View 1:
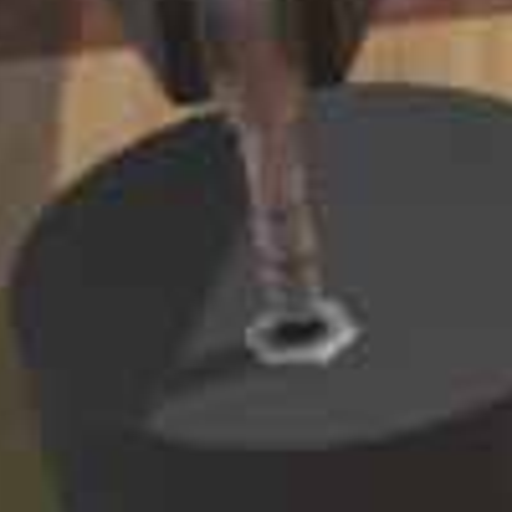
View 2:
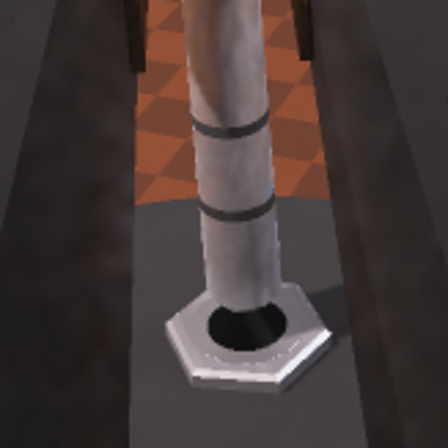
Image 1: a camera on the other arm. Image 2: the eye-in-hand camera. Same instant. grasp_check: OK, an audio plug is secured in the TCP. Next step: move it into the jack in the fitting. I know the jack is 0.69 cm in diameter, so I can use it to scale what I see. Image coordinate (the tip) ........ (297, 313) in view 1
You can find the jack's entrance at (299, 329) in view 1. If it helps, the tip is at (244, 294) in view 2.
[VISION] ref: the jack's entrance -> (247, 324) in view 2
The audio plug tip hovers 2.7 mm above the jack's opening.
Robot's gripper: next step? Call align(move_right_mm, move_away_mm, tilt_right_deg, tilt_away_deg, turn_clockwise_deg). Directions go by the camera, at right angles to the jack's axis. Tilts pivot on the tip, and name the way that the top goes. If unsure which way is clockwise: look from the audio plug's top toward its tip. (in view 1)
align(0.0, 0.2, 0, 0, 0)
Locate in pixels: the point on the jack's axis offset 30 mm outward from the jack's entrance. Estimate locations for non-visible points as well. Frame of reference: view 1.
(266, 129)
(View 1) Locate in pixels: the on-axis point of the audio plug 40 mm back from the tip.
(252, 37)
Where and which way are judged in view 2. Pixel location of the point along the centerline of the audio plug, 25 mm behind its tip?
(222, 23)
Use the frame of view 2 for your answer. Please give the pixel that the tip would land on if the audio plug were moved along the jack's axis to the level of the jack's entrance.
(246, 322)
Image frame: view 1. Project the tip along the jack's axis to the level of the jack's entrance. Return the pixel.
(300, 330)
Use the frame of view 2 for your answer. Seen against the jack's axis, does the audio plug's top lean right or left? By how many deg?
0°
